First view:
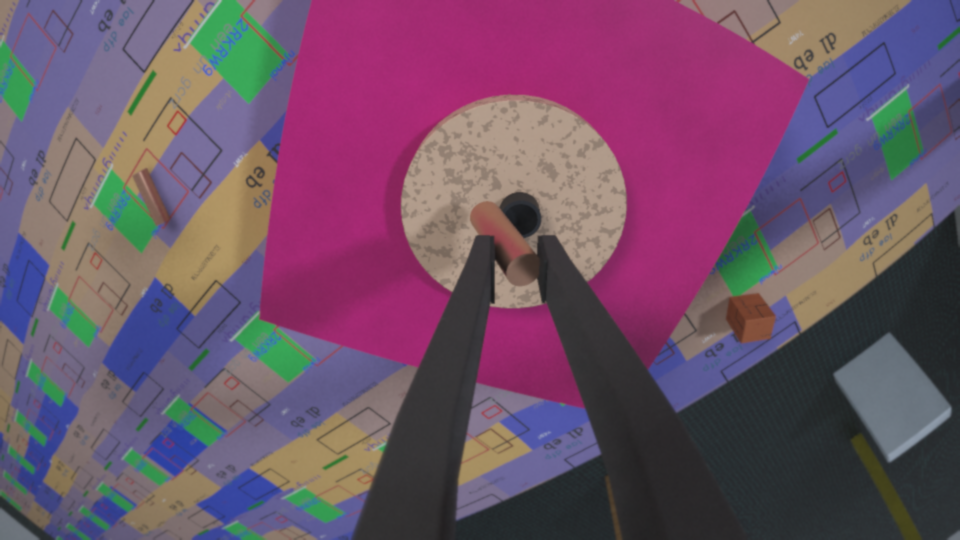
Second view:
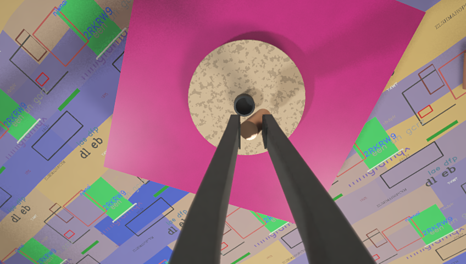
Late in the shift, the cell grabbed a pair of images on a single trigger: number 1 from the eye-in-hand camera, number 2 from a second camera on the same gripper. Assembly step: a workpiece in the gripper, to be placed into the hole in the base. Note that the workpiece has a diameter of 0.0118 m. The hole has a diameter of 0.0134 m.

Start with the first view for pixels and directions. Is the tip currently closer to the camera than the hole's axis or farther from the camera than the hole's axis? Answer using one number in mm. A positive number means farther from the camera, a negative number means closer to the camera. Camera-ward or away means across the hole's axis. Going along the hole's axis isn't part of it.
-6.4
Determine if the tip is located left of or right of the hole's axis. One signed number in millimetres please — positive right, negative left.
-13.4
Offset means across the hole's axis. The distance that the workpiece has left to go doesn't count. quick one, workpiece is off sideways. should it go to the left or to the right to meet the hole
to the right
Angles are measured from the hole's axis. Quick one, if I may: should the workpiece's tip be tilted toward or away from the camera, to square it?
Away
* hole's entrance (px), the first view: x=520, y=219
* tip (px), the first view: x=485, y=215
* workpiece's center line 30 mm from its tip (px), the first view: x=514, y=256
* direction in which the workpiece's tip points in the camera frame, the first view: [-0.30, -0.52, 0.80]
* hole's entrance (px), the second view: x=244, y=106
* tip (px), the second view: x=263, y=116
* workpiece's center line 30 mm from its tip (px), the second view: x=252, y=126
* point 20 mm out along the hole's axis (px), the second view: x=245, y=113
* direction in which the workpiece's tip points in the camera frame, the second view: [0.34, -0.27, 0.90]
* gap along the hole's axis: 8.5 mm
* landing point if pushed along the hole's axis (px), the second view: x=262, y=113
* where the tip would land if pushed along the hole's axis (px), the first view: x=485, y=206
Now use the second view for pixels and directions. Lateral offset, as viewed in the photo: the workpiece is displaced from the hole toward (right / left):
Right
